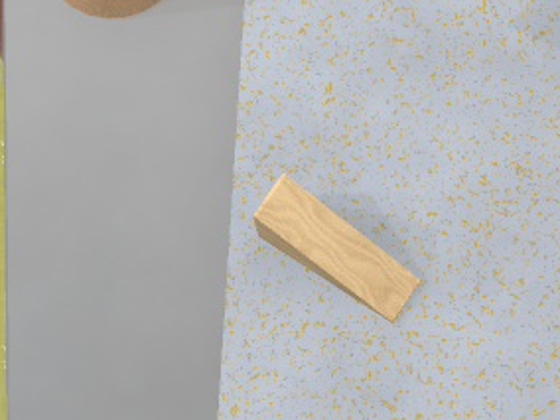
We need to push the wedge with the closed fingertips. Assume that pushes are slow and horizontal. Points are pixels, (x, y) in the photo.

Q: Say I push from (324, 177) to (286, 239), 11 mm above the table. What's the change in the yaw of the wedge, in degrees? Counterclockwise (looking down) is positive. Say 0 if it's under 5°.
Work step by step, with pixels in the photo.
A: In the photo, it goes mostly down.
The center of mass is at (319, 239).
The push's line passes left of the center of mass.
Pushing down, left of the center of mass, turns it counterclockwise.
Answer: 32
